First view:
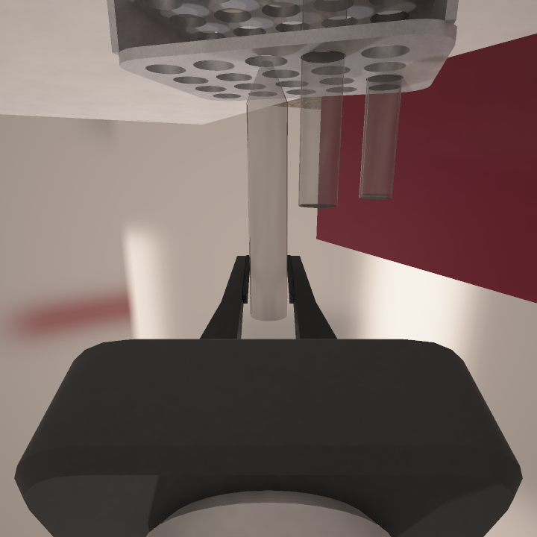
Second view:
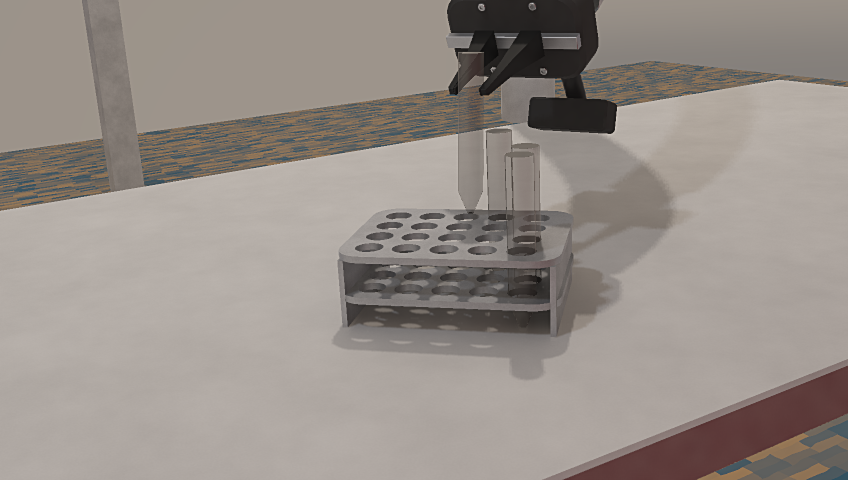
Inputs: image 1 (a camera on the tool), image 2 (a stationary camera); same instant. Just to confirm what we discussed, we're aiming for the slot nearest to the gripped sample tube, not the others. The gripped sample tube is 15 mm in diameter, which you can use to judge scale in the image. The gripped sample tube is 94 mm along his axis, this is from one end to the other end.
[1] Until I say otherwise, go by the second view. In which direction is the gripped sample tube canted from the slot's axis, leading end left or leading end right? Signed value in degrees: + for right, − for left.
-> -2.3
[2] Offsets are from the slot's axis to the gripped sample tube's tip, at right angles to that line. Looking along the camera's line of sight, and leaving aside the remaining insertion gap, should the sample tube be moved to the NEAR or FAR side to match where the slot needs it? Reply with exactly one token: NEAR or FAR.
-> NEAR
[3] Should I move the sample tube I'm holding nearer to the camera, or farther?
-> I should move it nearer.
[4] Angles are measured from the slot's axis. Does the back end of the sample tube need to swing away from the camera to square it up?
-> No
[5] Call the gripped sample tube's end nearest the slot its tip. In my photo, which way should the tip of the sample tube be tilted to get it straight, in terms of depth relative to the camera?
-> Away from the camera
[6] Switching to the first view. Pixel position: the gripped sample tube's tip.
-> (266, 62)
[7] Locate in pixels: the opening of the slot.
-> (266, 61)
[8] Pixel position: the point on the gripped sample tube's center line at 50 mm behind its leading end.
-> (267, 205)
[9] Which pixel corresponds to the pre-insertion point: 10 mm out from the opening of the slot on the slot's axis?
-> (266, 91)
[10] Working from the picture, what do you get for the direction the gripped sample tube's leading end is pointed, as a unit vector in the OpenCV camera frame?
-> [-0.01, -0.98, -0.20]
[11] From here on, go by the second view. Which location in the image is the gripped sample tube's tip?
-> (470, 212)
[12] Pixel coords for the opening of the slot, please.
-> (466, 217)
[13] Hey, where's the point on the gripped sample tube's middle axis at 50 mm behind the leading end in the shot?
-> (470, 129)
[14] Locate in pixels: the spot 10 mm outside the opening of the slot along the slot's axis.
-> (465, 200)
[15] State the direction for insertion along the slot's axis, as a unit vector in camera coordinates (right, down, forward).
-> [0.05, 0.95, 0.29]
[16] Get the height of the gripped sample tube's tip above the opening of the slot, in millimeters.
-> 1 mm
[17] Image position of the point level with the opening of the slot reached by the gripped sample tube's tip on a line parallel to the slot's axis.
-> (470, 215)
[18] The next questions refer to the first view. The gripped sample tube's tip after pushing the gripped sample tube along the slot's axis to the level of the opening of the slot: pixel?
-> (266, 58)
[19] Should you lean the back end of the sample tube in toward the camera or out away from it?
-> away
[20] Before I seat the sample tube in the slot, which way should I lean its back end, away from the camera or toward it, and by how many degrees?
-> Away from the camera, by 4.0 degrees.
